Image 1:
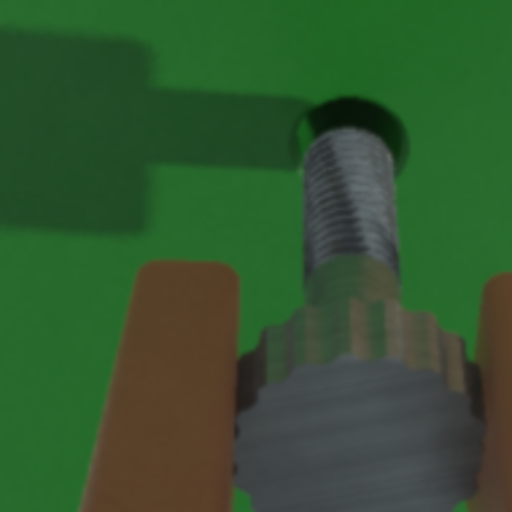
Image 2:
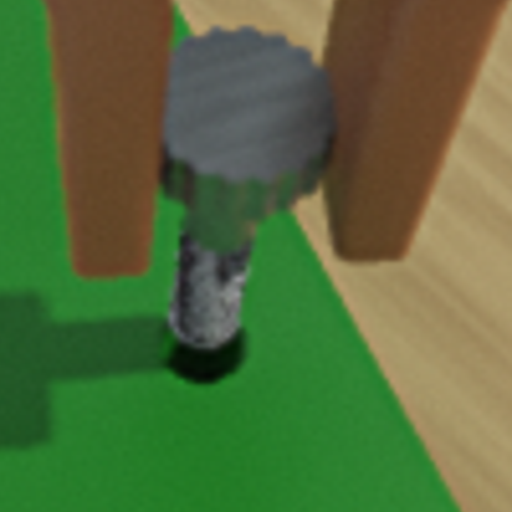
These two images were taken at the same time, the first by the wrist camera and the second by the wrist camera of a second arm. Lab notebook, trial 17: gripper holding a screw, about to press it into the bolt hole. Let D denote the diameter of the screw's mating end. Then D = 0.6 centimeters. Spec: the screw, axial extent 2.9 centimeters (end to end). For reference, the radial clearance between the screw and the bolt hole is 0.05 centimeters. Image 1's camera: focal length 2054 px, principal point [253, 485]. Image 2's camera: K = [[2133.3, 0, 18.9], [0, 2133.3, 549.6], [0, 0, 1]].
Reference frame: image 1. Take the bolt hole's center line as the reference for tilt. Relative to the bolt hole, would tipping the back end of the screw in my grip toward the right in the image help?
No
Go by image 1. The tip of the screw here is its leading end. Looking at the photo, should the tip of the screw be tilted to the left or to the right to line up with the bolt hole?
To the right.
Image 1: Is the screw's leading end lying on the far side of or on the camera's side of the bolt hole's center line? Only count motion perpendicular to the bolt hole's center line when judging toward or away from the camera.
camera's side
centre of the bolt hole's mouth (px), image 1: [349, 146]
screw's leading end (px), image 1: [347, 164]
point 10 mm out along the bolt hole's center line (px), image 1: [342, 234]
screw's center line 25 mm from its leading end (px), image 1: [356, 412]
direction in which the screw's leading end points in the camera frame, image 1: [0.01, -0.67, 0.74]
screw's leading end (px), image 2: [202, 319]
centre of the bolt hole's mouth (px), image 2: [202, 345]
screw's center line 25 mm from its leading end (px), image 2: [235, 133]
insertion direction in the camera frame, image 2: [0.04, 0.45, 0.89]
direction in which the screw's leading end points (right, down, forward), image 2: [-0.02, 0.45, 0.89]
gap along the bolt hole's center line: 3 mm
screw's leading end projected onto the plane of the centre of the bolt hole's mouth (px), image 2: [201, 339]
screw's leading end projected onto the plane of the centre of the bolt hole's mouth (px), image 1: [349, 138]
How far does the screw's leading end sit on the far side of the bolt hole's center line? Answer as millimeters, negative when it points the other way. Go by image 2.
1
